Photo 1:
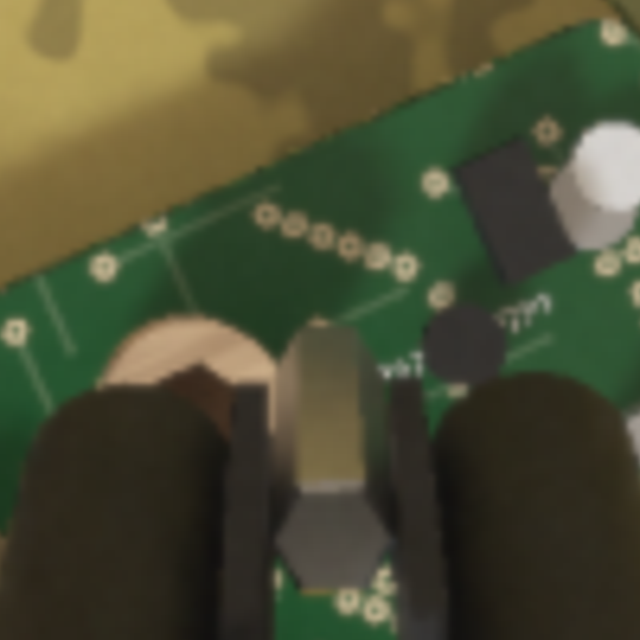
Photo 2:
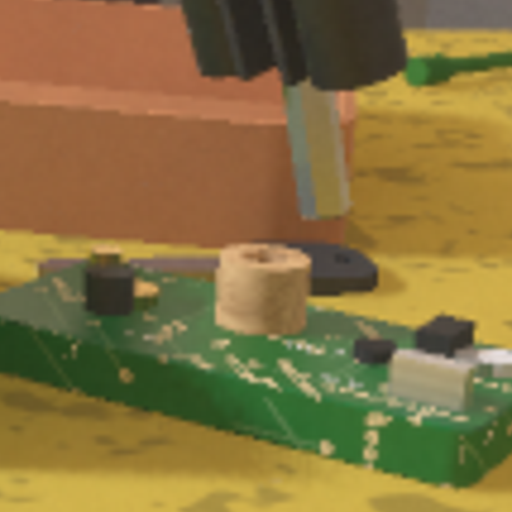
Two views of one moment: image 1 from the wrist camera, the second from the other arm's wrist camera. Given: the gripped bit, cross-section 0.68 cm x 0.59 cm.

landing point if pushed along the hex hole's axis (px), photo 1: x=315, y=365
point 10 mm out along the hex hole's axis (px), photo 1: x=204, y=428
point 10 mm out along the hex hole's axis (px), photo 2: x=271, y=183
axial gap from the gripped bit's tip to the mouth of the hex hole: 7.5 mm
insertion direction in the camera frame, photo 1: [-0.12, 0.09, 0.99]
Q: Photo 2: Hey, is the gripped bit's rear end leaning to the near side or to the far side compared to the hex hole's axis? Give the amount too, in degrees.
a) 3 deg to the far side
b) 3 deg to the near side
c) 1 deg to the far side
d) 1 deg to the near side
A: b
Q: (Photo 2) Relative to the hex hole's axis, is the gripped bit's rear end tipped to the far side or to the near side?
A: near side
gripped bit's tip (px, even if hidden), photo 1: x=327, y=371
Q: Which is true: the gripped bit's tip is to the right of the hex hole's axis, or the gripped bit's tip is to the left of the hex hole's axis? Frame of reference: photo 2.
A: right
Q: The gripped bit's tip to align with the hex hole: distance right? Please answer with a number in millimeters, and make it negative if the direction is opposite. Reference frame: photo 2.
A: -7.5
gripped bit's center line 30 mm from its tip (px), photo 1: x=331, y=522
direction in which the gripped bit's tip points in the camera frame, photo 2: [0.14, 0.91, 0.39]
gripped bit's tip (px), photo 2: x=326, y=213
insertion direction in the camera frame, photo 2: [-0.08, 0.93, 0.35]
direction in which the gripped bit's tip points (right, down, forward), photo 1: [-0.02, -0.11, 0.99]
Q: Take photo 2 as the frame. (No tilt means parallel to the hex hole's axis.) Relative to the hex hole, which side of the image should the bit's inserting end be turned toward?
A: Left
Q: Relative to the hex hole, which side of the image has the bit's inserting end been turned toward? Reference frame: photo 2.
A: Right
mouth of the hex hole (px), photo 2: x=265, y=256
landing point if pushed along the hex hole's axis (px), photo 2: x=321, y=269
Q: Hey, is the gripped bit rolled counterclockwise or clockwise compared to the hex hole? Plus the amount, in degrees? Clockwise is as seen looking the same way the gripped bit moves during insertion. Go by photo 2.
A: clockwise, 22 deg
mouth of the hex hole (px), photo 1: x=194, y=416
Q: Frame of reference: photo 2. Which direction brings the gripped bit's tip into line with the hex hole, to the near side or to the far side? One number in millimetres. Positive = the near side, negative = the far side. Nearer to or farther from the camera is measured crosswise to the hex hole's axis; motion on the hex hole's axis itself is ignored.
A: -3.9
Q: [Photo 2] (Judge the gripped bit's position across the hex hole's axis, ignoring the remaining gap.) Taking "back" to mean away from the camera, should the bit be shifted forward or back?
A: back
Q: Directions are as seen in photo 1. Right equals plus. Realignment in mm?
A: -7.8 mm
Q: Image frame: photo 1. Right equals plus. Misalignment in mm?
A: 7.8 mm
